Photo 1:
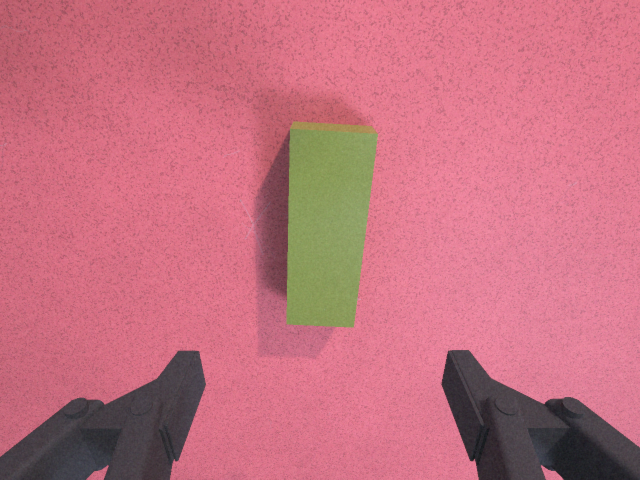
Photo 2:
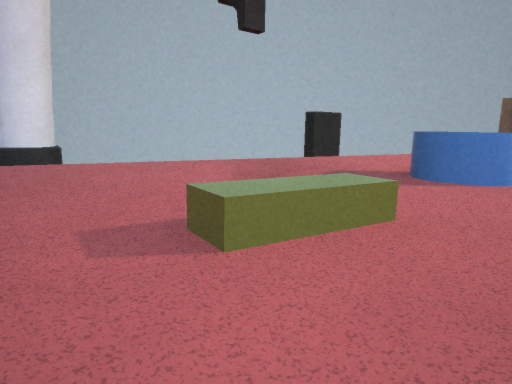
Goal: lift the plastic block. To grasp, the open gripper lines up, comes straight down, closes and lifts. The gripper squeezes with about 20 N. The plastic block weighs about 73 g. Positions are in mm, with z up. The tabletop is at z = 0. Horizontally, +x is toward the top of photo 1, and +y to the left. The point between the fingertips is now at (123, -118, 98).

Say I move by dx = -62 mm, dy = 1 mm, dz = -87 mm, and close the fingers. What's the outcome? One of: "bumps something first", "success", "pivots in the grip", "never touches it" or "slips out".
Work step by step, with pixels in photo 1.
Open fingertips: (261, 331) and (380, 331)
Their height above the table: 11 mm
Way in: clear.
Between the pads: nothing. They close 5 mm to the side of it.
Answer: never touches it

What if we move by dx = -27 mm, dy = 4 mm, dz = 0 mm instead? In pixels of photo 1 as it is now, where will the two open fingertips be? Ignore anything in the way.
(203, 429) and (420, 429)

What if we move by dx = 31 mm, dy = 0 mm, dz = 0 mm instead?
(185, 278) and (463, 277)

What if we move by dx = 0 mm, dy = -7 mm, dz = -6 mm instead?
(230, 351) and (459, 351)

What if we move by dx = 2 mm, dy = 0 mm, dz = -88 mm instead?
(254, 232) and (391, 231)

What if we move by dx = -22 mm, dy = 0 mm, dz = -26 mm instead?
(231, 359) and (414, 359)

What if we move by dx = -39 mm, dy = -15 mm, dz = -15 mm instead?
(269, 414) and (456, 413)

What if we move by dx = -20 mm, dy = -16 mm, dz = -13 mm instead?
(267, 382) and (469, 382)

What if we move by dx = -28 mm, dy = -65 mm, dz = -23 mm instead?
(402, 376) and (586, 376)
